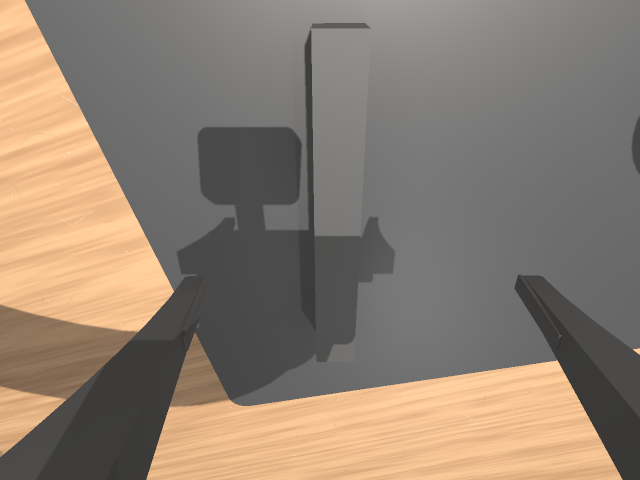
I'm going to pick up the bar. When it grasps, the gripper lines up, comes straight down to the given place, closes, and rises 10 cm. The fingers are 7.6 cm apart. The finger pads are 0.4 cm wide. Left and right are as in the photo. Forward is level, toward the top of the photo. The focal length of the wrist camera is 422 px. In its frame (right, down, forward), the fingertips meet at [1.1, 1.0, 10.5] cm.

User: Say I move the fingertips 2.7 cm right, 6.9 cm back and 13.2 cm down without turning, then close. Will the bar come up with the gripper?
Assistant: No.

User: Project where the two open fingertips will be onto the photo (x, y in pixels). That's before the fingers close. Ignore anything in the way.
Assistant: [319, 241] and [446, 241]

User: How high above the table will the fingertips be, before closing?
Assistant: 2.0 cm

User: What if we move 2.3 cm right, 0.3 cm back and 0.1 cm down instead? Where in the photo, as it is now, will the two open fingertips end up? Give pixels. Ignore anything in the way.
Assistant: [300, 289] and [601, 289]

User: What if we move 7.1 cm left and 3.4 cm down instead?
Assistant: [11, 216] and [249, 215]

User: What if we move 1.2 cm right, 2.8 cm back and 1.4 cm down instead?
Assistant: [269, 325] and [514, 325]

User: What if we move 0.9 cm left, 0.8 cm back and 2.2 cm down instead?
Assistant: [198, 259] and [449, 258]

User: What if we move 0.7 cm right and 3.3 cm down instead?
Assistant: [254, 218] and [495, 217]

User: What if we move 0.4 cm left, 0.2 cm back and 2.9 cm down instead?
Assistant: [219, 231] and [464, 230]
